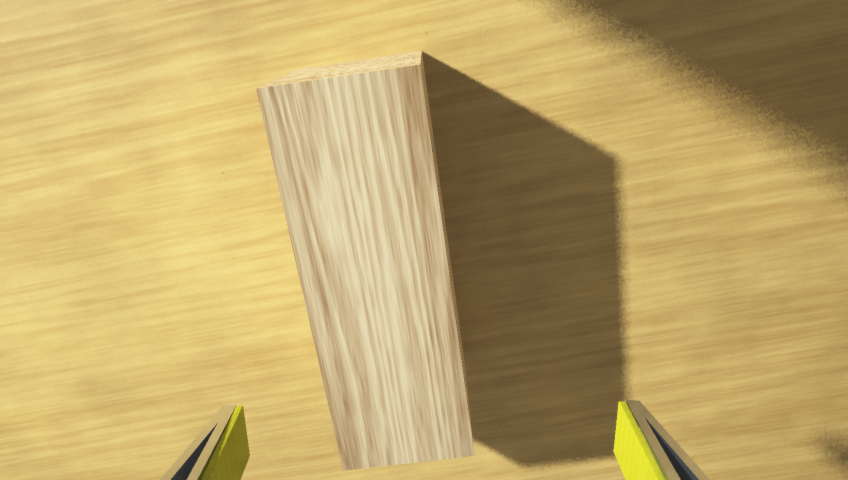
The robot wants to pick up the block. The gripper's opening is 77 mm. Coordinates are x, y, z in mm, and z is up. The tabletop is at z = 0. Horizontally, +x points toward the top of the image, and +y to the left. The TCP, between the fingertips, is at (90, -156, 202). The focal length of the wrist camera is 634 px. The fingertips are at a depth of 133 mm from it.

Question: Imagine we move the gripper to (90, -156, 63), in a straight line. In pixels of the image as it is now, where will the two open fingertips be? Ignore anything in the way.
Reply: (336, 221) and (521, 218)

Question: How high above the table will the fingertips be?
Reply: 63 mm

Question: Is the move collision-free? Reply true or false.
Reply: false

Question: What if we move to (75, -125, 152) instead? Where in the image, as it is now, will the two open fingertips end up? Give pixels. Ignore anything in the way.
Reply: (190, 365) and (454, 362)

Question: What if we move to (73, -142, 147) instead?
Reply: (252, 363) and (510, 359)

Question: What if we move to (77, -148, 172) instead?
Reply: (251, 400) and (547, 396)
